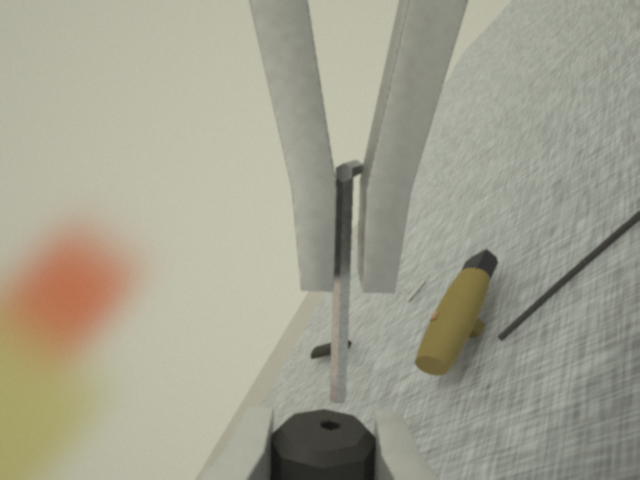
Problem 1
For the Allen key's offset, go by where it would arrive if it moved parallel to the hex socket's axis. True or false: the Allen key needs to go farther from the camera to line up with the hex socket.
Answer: True
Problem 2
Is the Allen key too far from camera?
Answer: No
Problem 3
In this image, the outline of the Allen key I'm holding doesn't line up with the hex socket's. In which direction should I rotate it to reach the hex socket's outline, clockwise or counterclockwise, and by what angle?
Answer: Counterclockwise, 10°.
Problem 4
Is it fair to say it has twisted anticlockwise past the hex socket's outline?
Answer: No
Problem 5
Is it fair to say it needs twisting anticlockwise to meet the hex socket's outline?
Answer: Yes
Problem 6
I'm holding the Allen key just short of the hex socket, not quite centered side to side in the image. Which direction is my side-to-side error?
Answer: Rightward.
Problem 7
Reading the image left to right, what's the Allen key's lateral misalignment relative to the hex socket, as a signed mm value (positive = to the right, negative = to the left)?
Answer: +1.3 mm
